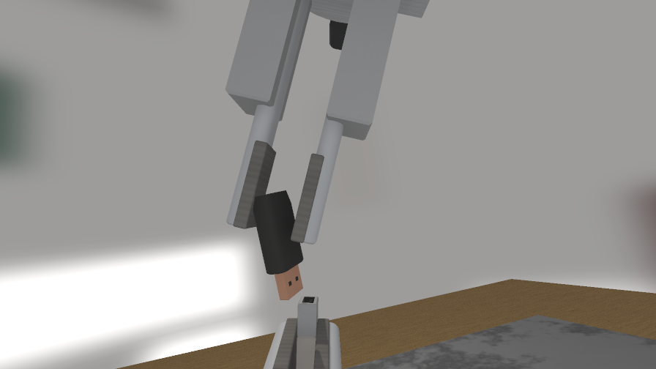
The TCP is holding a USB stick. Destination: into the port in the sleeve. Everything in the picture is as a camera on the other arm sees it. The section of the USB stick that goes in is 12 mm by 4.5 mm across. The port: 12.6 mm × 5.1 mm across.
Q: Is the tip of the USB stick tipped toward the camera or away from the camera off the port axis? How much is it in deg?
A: away, 8°

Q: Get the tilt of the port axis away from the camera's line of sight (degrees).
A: 78°

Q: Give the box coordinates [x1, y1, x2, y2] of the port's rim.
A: [301, 296, 315, 303]

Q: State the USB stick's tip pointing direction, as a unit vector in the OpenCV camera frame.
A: [0.21, 0.98, 0.00]

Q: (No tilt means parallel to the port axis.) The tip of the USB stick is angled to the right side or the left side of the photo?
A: It is angled to the right side.

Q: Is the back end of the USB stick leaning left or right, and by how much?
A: Left, 14°

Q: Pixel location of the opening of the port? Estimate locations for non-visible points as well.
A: (308,299)

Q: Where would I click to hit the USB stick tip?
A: (292,294)

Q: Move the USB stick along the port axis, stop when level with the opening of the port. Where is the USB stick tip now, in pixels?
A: (291,304)

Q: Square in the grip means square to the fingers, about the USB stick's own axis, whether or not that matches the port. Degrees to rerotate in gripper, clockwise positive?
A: -24°

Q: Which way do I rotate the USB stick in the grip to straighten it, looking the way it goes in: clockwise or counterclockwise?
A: counterclockwise

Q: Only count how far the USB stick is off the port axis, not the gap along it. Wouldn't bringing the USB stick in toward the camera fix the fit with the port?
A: No

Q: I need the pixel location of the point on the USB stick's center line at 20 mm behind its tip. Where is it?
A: (282,248)

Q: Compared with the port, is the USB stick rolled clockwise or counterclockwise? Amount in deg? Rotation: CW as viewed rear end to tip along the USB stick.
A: clockwise, 27°

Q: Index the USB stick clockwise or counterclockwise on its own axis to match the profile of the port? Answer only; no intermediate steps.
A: counterclockwise

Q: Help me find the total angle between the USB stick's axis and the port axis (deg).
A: 16°
